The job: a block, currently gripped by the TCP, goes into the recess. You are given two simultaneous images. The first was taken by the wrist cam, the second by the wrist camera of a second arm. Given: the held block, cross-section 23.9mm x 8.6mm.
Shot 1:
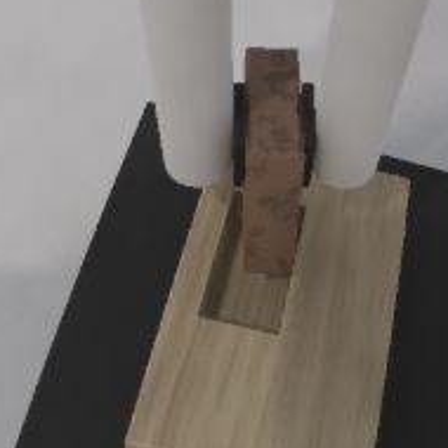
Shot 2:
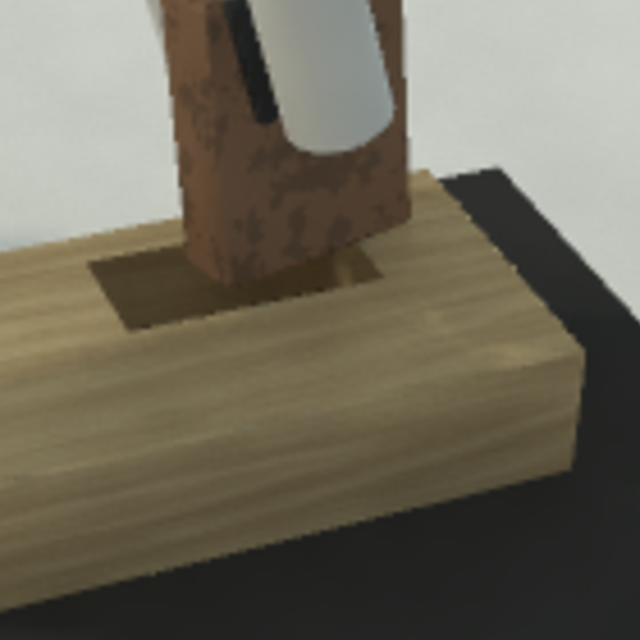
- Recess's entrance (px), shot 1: (254, 258)
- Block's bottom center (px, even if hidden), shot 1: (266, 221)
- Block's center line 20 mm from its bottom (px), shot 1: (270, 149)
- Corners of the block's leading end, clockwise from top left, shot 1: (247, 174), (284, 174), (287, 272), (247, 271)
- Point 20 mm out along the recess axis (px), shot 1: (269, 186)
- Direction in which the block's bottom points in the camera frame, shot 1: [0.00, 0.41, 0.91]
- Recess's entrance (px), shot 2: (235, 270)
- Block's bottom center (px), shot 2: (300, 244)
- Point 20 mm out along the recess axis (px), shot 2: (236, 109)
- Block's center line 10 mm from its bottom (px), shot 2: (294, 162)
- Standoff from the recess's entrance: 2 mm
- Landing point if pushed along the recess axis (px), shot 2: (299, 259)
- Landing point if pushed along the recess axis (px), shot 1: (265, 227)
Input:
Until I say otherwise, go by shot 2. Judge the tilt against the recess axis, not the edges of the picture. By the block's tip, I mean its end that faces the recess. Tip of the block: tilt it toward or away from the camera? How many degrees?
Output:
Away, 4°
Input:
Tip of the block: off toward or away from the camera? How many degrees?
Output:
Toward, 4°
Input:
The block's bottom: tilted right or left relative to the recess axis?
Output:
Right
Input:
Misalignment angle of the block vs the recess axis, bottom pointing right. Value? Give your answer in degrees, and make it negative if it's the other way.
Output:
5
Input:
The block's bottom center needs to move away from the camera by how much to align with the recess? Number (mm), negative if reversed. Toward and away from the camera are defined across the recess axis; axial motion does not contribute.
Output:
-2
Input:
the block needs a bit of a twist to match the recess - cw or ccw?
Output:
cw
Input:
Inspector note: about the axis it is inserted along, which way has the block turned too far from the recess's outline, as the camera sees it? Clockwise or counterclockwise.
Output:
counterclockwise
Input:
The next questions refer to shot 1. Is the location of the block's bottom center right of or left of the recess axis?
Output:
Right
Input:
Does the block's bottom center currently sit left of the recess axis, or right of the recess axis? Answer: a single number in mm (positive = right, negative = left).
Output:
1
